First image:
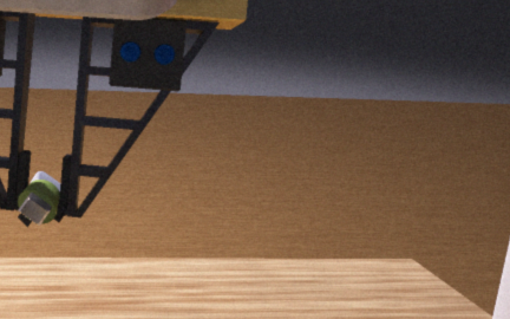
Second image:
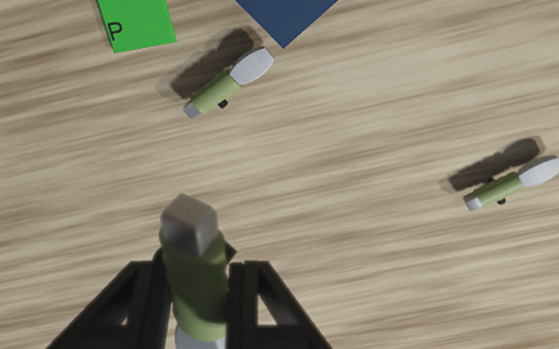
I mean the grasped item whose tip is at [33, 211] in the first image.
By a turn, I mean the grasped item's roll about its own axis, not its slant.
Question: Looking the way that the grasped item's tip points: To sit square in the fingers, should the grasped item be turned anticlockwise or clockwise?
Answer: Clockwise
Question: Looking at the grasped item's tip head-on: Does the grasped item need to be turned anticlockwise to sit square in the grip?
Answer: Yes
